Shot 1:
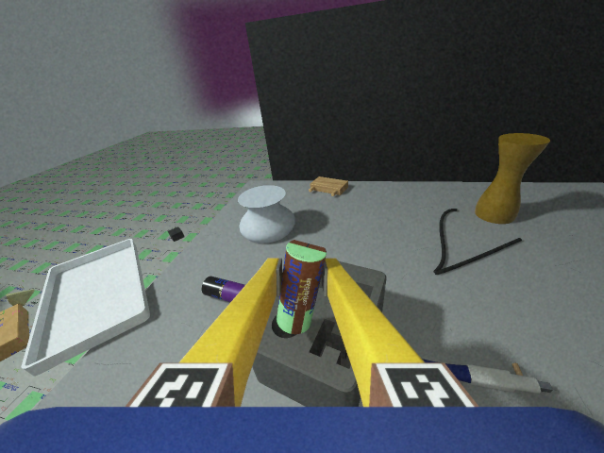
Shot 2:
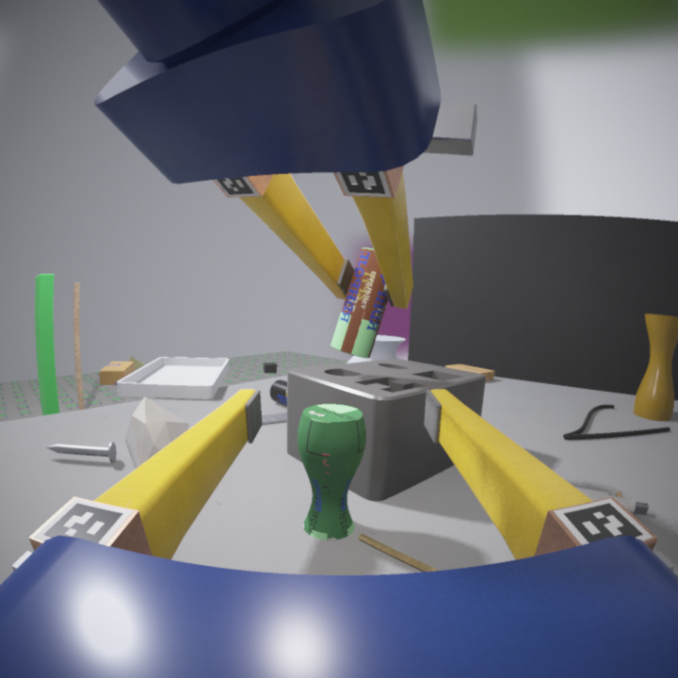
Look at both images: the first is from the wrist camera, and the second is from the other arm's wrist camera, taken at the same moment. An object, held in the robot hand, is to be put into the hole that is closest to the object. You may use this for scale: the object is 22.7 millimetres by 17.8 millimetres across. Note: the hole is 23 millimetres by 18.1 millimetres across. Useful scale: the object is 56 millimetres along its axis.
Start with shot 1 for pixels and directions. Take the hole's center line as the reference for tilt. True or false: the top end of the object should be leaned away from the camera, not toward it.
False
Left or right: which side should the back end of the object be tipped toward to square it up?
Left
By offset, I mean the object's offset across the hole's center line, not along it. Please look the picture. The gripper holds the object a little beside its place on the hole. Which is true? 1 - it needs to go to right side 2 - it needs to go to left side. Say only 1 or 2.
2
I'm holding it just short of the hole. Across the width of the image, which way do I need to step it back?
To the left.
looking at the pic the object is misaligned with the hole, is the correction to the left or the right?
to the left
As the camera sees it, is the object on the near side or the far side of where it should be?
the near side
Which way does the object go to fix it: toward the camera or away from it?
Away from the camera, 8 mm.
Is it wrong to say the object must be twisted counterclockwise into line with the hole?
Yes
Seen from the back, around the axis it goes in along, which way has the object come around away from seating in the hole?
Counterclockwise
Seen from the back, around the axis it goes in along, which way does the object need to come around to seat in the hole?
Clockwise
